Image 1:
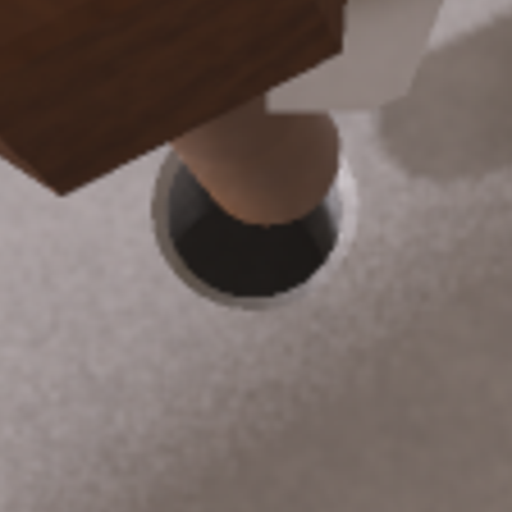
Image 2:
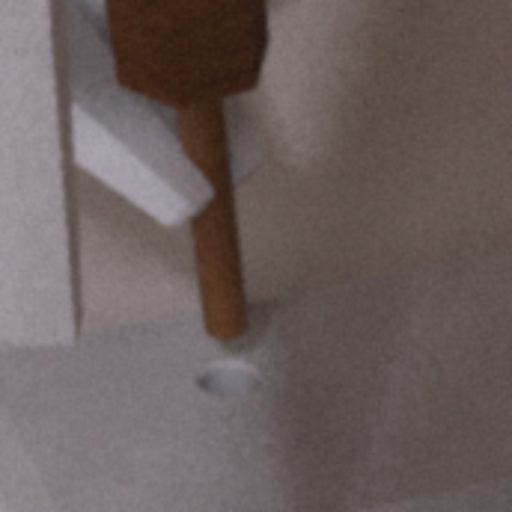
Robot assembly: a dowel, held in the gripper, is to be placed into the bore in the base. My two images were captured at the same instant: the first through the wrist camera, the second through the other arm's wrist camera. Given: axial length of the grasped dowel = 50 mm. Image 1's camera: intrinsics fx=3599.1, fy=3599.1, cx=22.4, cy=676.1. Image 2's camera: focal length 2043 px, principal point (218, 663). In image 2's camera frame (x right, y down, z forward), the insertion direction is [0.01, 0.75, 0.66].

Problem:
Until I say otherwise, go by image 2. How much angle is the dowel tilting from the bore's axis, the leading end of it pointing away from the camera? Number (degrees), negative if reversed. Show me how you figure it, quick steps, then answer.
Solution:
If it were straight, the dowel would be seen about 58° from end-on
It's seen about 50° from end-on
Its back end leans 58 - 50 = 8° closer to the camera, so its leading end points farther from the camera
So: 8
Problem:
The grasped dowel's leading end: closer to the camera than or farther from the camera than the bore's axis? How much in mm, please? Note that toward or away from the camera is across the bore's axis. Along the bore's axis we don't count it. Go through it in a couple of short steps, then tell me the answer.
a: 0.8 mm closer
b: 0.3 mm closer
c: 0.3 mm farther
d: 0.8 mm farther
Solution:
Leading end at (226, 329), bore at (228, 378)
Gap along the axis ≈ 6.6 mm
Pushed straight in, it lands at (227, 374)
Its miss has a component of 3.5 px farther from the camera
Scale that way ≈ 4.45 px/mm
Offset = 3.5 / 4.45 = 0.8 mm
So: d
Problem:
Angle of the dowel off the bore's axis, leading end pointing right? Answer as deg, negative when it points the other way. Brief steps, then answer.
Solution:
Leading end at (226, 329)
30 mm back along its center line: (201, 119)
If it were straight, that would be at (224, 98)
The difference has a component of 23.7 px left
At about 9.03 px/mm, that's 23.7 / 9.03 = 2.6 mm
Its back end leans asin(2.6 / 30) = 5° that way, so its leading end points right
So: 5
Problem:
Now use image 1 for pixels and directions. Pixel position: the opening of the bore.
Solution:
(254, 208)
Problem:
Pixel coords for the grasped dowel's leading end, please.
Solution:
(272, 157)
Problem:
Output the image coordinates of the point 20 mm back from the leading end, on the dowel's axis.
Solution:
(186, 34)
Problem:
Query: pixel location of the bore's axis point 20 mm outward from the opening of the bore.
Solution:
(267, 90)
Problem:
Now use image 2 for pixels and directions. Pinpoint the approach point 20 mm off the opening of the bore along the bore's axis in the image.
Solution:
(227, 233)
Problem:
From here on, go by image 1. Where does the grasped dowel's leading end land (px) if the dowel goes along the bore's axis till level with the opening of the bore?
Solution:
(267, 193)
